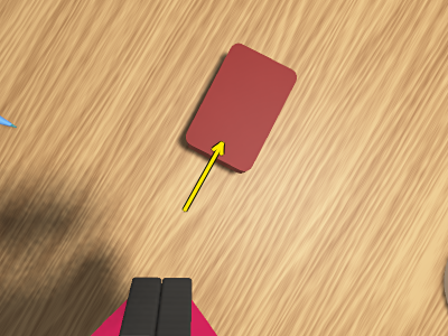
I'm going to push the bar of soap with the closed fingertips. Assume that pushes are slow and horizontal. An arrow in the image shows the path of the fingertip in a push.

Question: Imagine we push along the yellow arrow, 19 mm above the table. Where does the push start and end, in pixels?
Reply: From (185, 209) to (221, 143)

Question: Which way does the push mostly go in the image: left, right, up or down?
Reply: up

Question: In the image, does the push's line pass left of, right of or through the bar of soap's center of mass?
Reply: Through it

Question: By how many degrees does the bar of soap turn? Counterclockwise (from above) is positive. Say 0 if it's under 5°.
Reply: 0
